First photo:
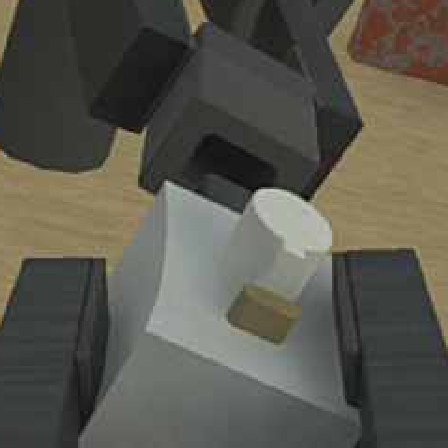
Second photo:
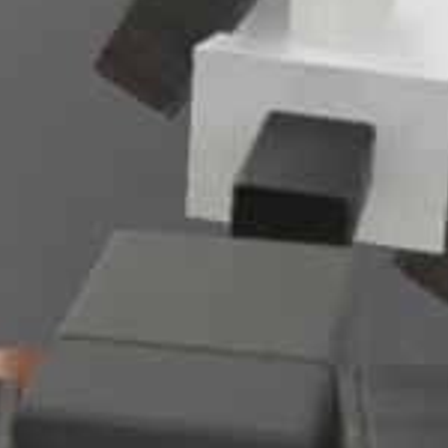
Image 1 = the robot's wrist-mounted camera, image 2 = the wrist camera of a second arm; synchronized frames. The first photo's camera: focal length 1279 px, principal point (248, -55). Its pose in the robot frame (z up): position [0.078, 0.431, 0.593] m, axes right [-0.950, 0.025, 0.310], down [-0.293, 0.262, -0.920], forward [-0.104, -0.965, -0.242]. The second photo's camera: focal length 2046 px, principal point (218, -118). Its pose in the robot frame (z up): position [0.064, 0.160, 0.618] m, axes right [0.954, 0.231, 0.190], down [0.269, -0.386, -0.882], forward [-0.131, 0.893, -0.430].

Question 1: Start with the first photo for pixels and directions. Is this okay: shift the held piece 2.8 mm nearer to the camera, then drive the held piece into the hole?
No. That move goes the wrong way. Turn the held piece 4 deg clockwise, as seen from its tail end. Move the held piece 2.8 mm further from the camera. Then push it straight in.

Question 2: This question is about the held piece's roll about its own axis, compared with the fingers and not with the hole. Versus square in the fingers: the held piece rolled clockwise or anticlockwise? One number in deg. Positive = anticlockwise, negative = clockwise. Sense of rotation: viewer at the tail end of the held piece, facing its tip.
-29
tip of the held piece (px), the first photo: (228, 206)
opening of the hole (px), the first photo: (228, 174)
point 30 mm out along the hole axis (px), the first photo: (224, 317)
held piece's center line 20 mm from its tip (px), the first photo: (223, 311)
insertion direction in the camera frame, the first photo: [0.00, -0.34, 0.94]
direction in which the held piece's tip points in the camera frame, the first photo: [0.01, -0.36, 0.93]
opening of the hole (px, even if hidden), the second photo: (241, 333)
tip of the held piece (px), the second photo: (288, 225)
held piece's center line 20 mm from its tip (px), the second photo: (330, 123)
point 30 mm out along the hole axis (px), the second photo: (312, 153)
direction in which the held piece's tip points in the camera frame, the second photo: [-0.21, 0.29, -0.93]
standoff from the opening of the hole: 12.2 mm
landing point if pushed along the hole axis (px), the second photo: (257, 304)
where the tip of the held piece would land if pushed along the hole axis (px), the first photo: (230, 155)
